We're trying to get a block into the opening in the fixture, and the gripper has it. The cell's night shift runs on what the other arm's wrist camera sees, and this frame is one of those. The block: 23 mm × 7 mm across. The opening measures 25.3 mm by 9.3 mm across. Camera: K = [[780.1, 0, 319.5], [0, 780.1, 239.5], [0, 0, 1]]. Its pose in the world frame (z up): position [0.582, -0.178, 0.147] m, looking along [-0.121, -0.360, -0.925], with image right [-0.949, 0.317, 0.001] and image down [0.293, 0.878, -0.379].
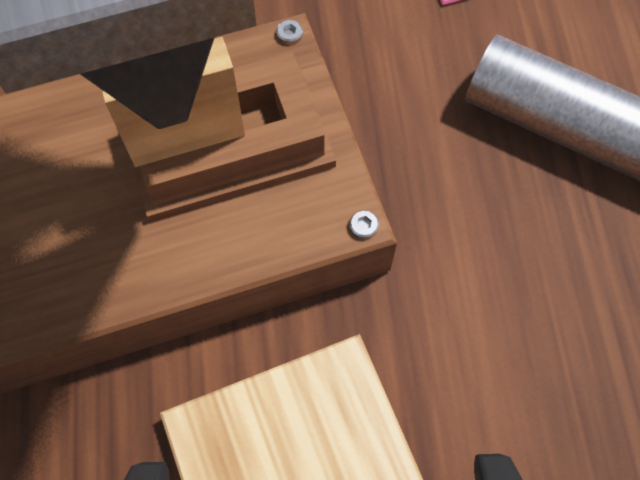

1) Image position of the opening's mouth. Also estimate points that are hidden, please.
[221, 116]
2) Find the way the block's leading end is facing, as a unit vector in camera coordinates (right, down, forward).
[0.00, 0.38, 0.93]
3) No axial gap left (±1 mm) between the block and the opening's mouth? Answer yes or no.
Yes
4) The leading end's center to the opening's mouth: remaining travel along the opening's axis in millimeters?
0 mm
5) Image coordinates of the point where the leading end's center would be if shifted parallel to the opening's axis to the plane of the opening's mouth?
[186, 137]
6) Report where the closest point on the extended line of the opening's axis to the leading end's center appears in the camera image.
[221, 116]
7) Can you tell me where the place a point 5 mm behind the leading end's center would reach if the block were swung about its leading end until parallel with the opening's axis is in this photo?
[182, 124]
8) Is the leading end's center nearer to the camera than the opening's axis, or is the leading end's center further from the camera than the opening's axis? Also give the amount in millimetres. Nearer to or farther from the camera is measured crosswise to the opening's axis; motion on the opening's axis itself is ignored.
3 mm nearer
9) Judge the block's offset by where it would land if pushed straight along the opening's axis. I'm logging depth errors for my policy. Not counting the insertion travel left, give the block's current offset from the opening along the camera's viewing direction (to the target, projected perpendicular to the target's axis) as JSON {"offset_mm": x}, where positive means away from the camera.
{"offset_mm": -3}
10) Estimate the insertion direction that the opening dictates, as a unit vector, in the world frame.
[0.00, 0.00, -1.00]
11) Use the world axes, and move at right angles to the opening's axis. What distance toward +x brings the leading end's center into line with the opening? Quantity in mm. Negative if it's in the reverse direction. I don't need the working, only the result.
-8
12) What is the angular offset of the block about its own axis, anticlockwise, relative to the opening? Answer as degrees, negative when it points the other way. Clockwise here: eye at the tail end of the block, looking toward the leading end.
0.0
